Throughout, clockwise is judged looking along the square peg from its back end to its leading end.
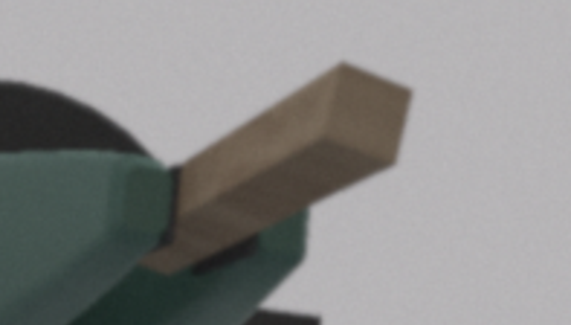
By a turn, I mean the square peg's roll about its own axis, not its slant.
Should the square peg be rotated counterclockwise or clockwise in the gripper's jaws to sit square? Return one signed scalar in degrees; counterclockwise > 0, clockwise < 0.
-11.0
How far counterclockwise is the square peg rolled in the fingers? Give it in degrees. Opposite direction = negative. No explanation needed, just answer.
11.0
